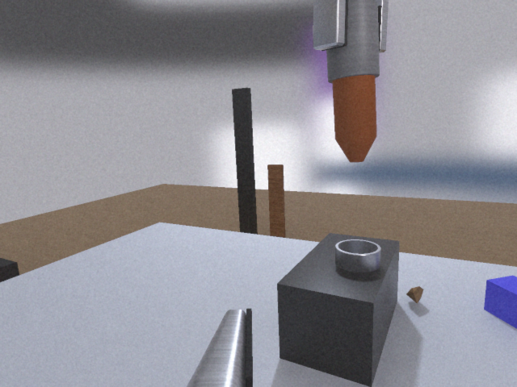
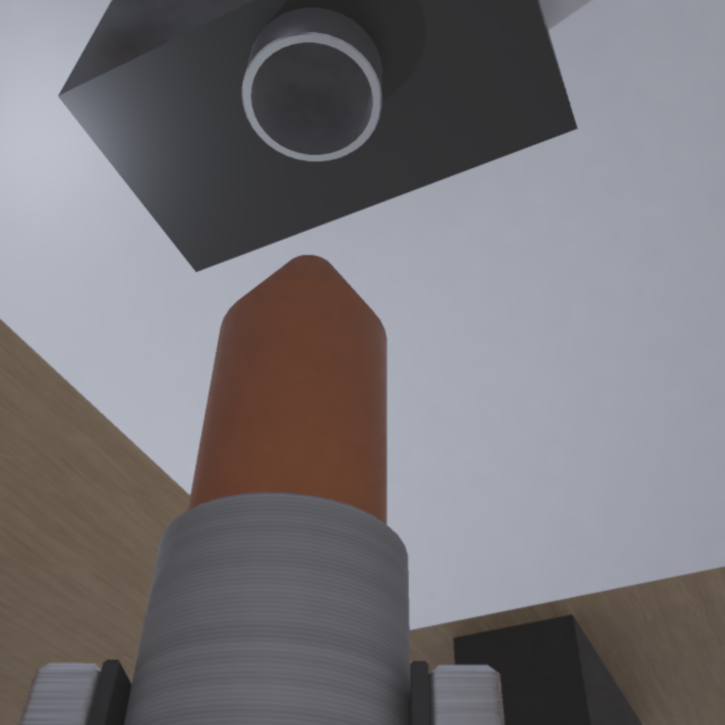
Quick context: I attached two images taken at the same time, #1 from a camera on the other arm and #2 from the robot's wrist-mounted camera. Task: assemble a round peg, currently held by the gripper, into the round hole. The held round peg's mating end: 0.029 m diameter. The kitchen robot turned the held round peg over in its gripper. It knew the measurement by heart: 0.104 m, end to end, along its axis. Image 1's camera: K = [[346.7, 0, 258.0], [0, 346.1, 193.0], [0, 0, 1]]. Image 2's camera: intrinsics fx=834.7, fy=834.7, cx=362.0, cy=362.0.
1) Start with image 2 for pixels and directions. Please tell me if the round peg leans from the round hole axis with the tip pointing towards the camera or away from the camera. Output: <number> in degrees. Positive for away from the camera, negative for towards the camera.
-3
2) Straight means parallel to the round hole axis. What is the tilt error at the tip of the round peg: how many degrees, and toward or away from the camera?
3° toward the camera
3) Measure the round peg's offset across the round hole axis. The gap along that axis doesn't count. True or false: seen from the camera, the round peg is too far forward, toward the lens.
True
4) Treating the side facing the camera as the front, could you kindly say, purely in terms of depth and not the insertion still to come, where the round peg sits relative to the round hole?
In front of it
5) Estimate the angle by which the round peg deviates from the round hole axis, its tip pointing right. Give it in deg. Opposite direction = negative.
-1
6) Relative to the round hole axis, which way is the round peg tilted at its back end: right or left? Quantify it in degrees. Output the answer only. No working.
1 degree right
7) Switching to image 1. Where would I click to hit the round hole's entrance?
(357, 246)
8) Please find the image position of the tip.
(356, 161)
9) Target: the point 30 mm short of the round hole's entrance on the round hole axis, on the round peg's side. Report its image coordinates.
(358, 209)
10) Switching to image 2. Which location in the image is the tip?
(309, 273)
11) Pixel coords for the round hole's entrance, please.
(311, 101)
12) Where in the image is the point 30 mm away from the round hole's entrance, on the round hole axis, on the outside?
(302, 170)
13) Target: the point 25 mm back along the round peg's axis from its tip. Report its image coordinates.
(300, 376)
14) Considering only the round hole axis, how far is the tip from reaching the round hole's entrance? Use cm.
6.64 cm
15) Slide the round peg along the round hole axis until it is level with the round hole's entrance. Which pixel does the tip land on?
(328, 97)
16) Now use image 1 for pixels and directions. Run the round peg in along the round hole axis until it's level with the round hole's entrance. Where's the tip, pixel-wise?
(355, 248)
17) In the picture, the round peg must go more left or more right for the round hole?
More right
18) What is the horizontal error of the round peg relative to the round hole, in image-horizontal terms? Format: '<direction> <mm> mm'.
left 1.6 mm
